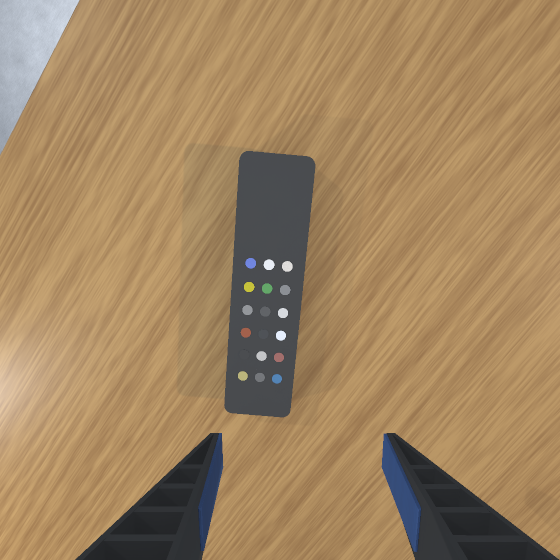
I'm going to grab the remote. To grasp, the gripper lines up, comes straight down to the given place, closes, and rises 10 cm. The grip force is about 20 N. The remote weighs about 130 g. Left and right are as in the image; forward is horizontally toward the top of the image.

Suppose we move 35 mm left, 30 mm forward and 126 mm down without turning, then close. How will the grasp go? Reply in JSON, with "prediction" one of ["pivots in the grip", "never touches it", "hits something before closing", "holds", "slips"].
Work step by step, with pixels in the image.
Open fingertips: (201, 293) and (285, 293)
Their height above the table: 4 mm
Way in: a finger hits the remote at (286, 308).
Answer: {"prediction": "hits something before closing"}

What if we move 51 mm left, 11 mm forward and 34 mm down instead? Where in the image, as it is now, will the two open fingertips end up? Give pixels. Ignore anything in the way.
(123, 378) and (252, 378)

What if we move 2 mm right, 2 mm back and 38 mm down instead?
(239, 401) and (363, 401)
